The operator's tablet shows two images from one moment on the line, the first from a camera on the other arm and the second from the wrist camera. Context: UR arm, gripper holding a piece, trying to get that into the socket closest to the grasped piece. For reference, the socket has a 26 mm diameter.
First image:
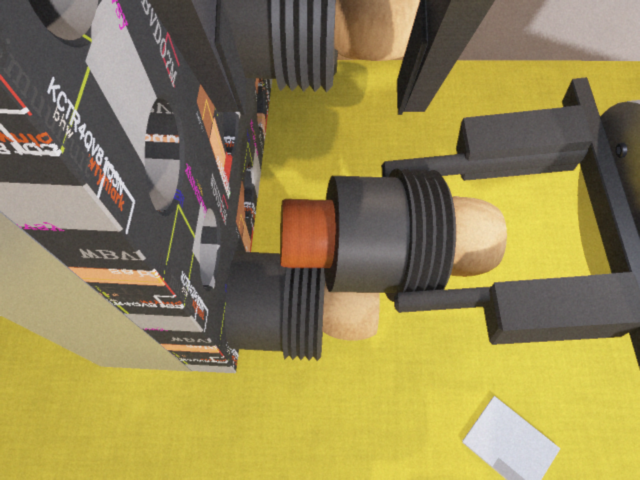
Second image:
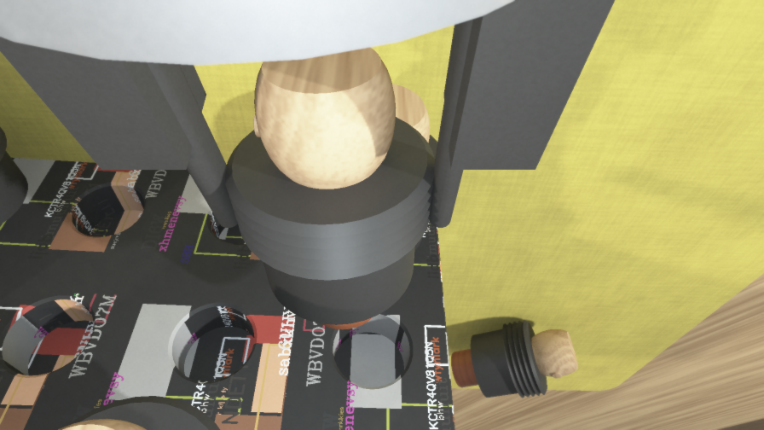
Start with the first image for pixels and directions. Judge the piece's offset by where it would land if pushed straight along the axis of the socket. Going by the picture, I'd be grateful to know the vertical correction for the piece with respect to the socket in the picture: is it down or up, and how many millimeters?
Down, 6.4 mm

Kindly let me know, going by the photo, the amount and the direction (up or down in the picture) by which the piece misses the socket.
Up, 6.4 mm

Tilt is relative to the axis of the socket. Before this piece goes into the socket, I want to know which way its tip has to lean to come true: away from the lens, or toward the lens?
Away from the lens

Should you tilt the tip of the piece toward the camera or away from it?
away

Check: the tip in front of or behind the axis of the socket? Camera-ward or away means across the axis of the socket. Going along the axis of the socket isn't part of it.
behind

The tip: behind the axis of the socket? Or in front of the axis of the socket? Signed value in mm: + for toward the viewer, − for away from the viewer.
-10.0

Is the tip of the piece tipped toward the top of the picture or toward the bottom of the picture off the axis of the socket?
down

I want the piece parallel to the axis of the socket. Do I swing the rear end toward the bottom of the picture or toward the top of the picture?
down
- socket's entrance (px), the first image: (211, 248)
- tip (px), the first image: (281, 232)
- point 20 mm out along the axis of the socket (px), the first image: (272, 251)
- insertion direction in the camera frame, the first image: [-1.00, -0.05, 0.02]
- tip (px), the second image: (344, 297)
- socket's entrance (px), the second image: (371, 347)
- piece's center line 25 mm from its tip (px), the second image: (339, 242)
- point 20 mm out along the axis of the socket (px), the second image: (376, 320)
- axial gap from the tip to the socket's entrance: 21.6 mm
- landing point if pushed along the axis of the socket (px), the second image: (343, 327)
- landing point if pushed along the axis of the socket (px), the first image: (218, 229)
